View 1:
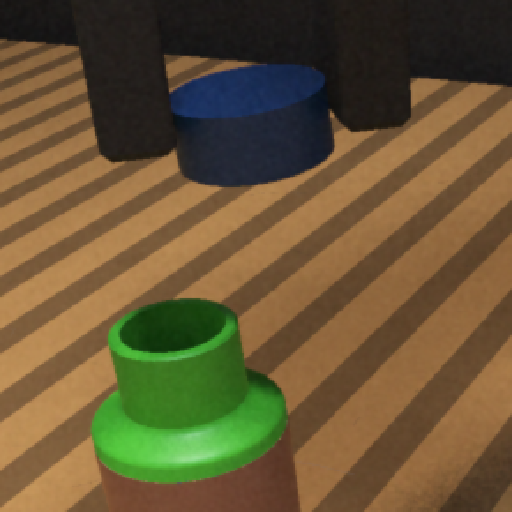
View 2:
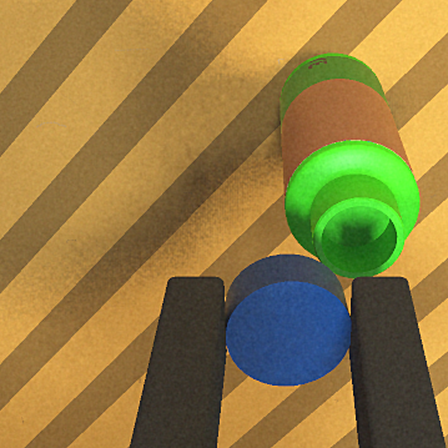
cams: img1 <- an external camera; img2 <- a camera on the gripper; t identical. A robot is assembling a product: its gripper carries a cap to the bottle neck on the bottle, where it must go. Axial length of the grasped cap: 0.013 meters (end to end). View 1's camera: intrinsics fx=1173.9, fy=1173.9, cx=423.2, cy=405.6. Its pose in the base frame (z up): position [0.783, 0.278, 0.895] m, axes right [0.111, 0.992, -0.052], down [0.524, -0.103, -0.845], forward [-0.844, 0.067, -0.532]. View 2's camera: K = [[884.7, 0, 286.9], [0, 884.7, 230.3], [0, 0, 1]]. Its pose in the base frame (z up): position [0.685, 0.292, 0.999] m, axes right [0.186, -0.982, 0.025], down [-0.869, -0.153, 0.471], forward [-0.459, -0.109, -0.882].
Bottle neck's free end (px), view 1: (172, 326)
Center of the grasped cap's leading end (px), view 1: (257, 156)
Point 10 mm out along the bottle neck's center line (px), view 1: (164, 280)
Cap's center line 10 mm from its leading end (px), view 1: (247, 103)
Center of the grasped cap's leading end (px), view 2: (285, 305)
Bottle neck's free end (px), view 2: (359, 240)
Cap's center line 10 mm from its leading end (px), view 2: (288, 329)
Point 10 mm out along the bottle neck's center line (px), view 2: (362, 258)
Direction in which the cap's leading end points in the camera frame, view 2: [-0.08, -0.47, 0.88]
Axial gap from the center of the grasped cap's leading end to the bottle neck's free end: 31 mm
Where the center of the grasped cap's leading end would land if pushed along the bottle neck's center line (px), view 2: (282, 243)
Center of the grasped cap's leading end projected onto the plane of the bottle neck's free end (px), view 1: (277, 306)
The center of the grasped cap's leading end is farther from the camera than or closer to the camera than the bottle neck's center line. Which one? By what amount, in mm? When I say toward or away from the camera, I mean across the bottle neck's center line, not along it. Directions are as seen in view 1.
Farther, 2 mm
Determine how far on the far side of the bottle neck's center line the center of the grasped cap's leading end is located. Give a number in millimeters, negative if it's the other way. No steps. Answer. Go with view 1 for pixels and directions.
+2
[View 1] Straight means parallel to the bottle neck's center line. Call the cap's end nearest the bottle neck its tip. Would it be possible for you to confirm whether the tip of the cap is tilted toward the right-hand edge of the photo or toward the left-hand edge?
It is tilted toward the right-hand edge.
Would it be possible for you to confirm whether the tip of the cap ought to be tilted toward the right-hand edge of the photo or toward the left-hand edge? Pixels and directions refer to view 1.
It ought to be tilted toward the left-hand edge.
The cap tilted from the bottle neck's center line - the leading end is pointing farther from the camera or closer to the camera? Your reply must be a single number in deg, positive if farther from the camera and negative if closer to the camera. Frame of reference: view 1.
0
